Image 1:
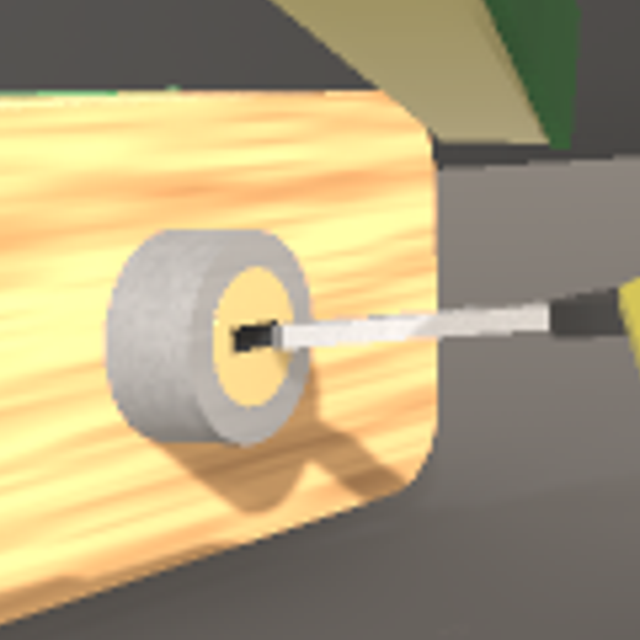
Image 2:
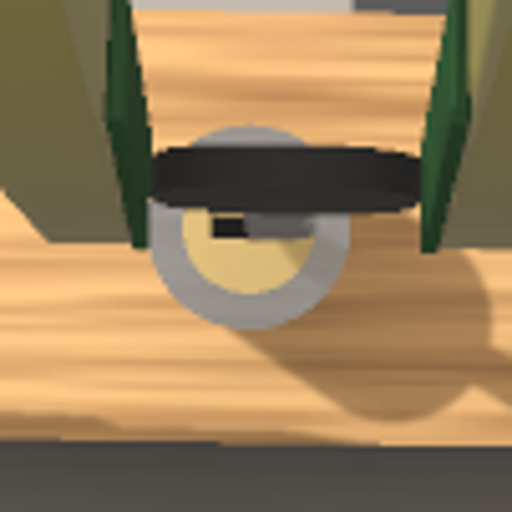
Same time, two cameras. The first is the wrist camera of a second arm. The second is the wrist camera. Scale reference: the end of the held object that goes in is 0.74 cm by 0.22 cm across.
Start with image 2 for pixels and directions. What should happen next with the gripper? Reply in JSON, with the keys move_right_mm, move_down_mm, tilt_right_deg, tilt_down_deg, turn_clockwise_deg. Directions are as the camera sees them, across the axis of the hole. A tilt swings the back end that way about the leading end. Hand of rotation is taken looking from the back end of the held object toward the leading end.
{"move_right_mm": -3.7, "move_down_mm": -0.4, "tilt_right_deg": 0, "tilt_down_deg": 5, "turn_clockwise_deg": 0}
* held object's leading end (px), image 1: [278, 335]
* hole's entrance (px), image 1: [254, 337]
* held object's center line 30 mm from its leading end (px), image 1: [550, 314]
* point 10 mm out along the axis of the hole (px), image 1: [343, 339]
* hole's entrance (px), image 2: [248, 227]
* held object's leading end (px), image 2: [285, 230]
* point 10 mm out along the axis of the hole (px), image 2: [246, 226]
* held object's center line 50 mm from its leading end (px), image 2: [286, 170]
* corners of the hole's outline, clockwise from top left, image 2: [210, 214], [287, 215], [286, 240], [210, 238]
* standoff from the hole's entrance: 0.2 mm
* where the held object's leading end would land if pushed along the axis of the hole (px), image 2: [285, 230]
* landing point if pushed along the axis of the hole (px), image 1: [276, 335]
